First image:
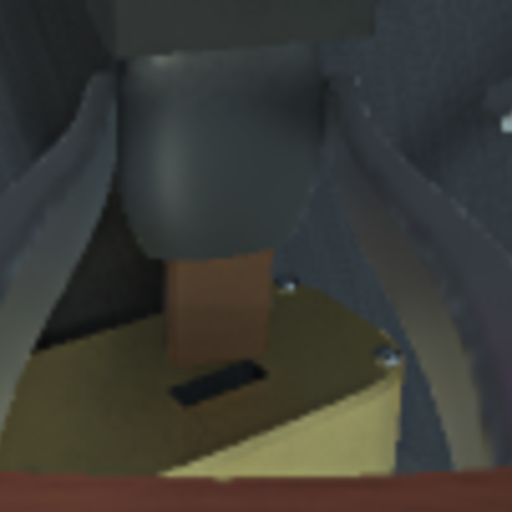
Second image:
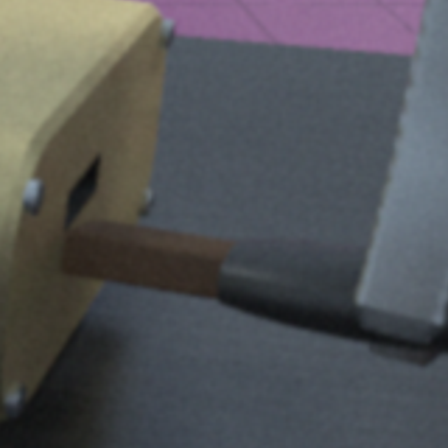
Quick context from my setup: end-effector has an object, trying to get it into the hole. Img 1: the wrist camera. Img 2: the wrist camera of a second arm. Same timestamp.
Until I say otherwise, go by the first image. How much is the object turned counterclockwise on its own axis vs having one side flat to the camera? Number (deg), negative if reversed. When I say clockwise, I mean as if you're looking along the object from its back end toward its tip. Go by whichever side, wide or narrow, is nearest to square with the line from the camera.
+17
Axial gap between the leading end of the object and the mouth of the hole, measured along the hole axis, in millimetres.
1.0 mm
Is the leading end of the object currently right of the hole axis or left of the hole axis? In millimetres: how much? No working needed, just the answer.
0.2 mm left
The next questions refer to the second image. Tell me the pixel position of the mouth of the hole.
(82, 191)
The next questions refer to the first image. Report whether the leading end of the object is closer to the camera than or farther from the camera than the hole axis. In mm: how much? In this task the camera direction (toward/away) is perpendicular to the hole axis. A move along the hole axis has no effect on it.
6.4 mm farther
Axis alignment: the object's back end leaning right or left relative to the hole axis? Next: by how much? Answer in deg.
2° right
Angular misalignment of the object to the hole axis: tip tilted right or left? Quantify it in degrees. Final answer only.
2° left
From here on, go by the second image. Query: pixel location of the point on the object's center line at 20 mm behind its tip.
(243, 272)
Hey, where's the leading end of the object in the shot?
(78, 245)
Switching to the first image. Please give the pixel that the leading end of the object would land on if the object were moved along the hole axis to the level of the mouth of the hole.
(216, 357)
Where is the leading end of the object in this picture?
(216, 351)
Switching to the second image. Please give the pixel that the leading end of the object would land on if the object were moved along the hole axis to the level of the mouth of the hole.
(70, 243)
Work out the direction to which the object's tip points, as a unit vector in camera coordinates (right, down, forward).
[-0.94, -0.16, 0.31]
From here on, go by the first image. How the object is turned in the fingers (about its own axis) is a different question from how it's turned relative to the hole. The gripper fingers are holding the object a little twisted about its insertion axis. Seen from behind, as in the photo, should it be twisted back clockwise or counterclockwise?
Clockwise
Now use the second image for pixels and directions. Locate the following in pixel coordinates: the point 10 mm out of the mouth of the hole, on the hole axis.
(163, 207)
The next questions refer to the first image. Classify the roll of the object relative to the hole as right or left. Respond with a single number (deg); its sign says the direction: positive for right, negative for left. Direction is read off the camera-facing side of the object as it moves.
-17
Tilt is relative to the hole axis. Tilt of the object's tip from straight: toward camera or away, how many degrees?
Away, 2°
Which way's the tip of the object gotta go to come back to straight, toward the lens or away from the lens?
Toward
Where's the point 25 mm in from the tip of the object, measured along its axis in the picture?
(220, 206)
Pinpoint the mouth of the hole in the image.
(218, 382)
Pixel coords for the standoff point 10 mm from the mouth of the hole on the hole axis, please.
(217, 325)
